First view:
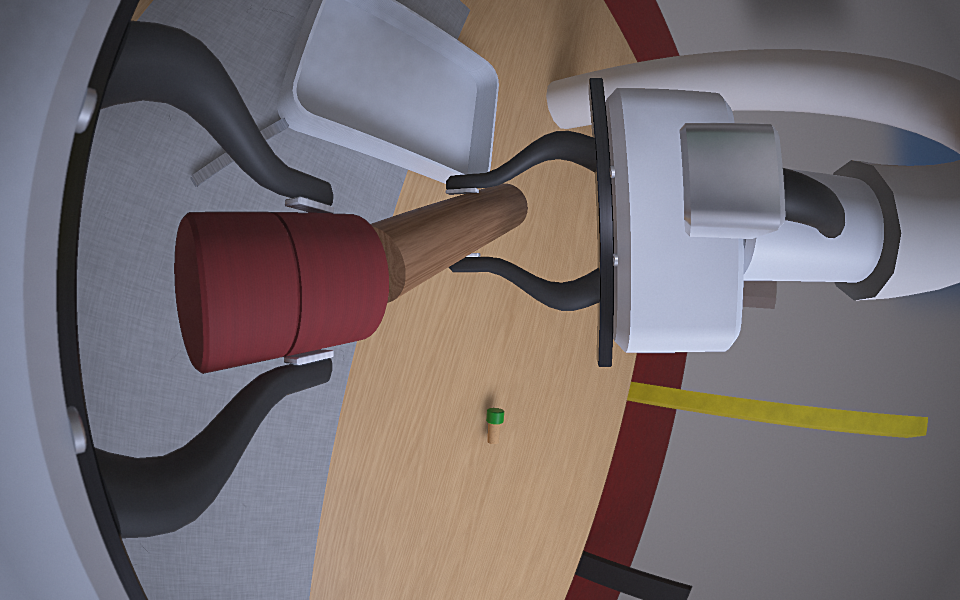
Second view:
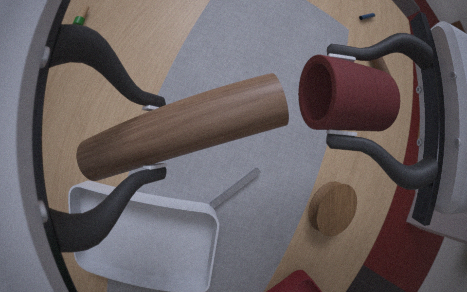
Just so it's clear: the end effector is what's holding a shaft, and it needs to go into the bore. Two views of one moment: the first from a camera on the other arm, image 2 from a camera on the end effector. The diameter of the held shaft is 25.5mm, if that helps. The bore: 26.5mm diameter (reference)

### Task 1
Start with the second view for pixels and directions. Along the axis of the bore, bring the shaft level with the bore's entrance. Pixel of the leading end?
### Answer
[306, 101]
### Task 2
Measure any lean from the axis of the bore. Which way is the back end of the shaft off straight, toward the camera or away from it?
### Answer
Away from the camera, by 5°.
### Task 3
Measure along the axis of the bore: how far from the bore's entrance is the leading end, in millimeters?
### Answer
14.7 mm
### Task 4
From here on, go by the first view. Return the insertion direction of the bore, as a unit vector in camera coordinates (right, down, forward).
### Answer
[-0.60, 0.11, -0.79]
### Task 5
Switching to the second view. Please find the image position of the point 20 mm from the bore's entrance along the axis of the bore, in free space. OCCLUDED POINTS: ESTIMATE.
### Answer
[273, 88]
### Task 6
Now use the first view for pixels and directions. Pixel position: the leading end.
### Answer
[373, 265]
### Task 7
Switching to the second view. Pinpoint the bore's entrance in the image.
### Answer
[314, 91]
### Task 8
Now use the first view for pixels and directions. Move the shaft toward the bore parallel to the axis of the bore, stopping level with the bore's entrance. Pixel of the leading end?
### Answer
[333, 268]
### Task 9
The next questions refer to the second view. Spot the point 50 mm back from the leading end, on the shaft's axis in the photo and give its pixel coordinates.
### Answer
[176, 129]
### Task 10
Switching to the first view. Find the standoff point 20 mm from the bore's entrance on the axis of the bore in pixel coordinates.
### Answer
[403, 273]
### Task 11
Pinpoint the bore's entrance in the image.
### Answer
[349, 277]
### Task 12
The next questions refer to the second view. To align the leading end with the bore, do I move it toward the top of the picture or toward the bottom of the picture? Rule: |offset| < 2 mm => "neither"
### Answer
Up
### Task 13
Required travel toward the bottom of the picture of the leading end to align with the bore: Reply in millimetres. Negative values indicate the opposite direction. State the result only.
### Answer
-4.7
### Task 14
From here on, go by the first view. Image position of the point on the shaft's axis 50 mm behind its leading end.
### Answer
[451, 229]
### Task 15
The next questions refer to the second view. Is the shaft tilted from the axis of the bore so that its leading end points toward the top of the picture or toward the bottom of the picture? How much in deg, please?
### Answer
Up, 17 degrees
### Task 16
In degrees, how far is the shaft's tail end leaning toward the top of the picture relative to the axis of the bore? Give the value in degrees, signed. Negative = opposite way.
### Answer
-17
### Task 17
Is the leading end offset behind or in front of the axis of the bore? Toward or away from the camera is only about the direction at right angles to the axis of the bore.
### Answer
Behind
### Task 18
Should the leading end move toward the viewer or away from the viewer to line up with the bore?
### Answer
Toward
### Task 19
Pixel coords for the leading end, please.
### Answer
[278, 99]
